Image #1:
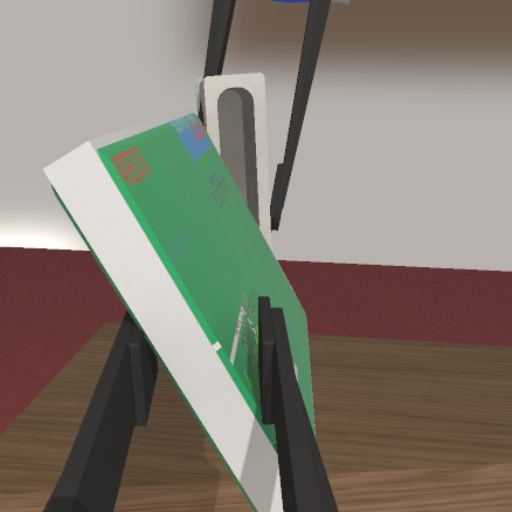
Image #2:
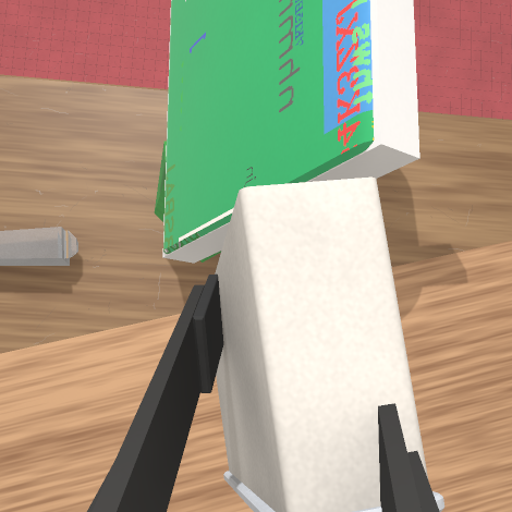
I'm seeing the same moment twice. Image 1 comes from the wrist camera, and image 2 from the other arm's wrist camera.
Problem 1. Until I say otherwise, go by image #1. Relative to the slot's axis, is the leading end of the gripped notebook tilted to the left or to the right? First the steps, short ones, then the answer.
Leading end at (240, 227)
50 mm back along its center line: (228, 266)
If it were straight, that would be at (257, 259)
The difference has a component of 29.3 px to the left
At about 3.86 px/mm, that's 29.3 / 3.86 = 7.6 mm
Its rear end leans asin(7.6 / 50) = 9° that way, so its leading end points to the right
Answer: Right
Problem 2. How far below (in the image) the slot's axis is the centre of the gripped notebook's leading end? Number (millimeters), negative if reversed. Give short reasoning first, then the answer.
Leading end at (240, 227), slot at (241, 214)
Gap along the axis ≈ 9.5 mm
Pushed straight in, it lands at (238, 222)
Its miss has a component of 8.0 px toward the bottom of the picture
Scale that way ≈ 2.98 px/mm
Offset = 8.0 / 2.98 = 2.7 mm
Answer: 2.7
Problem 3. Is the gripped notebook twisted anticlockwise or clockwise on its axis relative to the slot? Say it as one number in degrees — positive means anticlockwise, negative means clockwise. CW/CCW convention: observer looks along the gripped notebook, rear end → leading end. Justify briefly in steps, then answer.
Across its leading end, its midline runs from (180, 117) to (295, 326)
Matched to the slot, that would run from (233, 100) to (246, 338)
So it's rolled about 26° anticlockwise
Answer: 26
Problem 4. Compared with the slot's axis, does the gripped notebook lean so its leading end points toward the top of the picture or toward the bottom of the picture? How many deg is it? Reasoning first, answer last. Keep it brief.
Leading end at (240, 227)
50 mm back along its center line: (228, 266)
If it were straight, that would be at (257, 259)
The difference has a component of 6.8 px toward the bottom of the picture
At about 3.83 px/mm, that's 6.8 / 3.83 = 1.8 mm
Its rear end leans asin(1.8 / 50) = 2° that way, so its leading end points toward the top of the picture
Answer: Up, 2°
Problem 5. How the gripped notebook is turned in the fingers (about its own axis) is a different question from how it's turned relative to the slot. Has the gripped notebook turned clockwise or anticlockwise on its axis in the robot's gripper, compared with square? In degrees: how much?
Anticlockwise, 28°
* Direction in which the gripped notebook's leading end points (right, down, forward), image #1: [0.09, -0.37, 0.92]
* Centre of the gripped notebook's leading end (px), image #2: (262, 219)
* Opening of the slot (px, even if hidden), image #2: (265, 261)
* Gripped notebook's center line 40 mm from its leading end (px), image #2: (263, 43)
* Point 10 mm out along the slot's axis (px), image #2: (258, 213)
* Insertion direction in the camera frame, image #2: [0.15, 0.98, -0.11]
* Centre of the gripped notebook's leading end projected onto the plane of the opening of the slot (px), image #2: (269, 263)
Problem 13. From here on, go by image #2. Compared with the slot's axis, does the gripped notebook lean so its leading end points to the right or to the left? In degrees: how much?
Left, 8°
